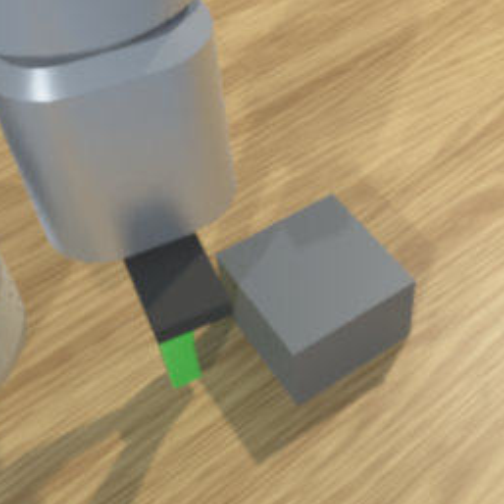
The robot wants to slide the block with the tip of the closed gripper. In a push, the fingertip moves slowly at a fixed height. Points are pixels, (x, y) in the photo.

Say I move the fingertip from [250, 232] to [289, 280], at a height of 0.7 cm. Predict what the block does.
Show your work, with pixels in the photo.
In the photo, it goes mostly down.
The center of mass is at [315, 296]. Projected to the push's height, it's at [316, 312].
The push's line passes through the center of mass.
Pushing down, through the center of mass, slides it with almost no turn.
Answer: It slides along with almost no turn.
